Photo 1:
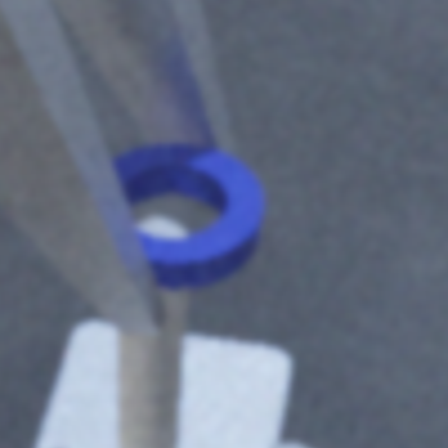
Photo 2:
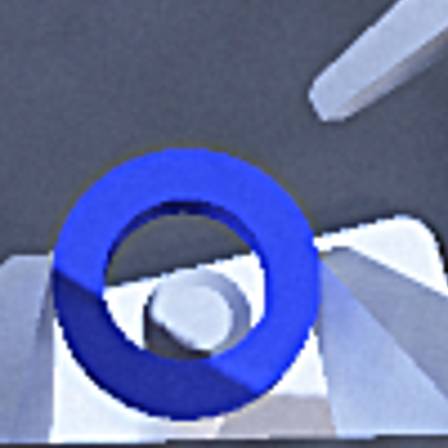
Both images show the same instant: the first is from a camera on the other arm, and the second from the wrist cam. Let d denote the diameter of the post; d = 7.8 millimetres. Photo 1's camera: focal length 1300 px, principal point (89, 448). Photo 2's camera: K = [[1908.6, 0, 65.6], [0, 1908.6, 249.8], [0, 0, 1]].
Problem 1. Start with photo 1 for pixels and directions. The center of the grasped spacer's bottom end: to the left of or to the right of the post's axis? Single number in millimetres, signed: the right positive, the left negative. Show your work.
Leading end at (172, 230), post at (152, 232)
Gap along the axis ≈ 0.1 mm
Pushed straight on, it lands at (172, 231)
Its miss has a component of 19.9 px to the right
Scale that way ≈ 9.68 px/mm
Offset = 19.9 / 9.68 = 2.1 mm
Answer: +2.1
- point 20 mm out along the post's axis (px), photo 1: (155, 68)
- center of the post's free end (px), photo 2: (198, 318)
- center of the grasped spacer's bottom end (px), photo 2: (184, 291)
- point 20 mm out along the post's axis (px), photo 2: (211, 253)
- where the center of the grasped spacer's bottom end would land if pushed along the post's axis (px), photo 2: (184, 291)
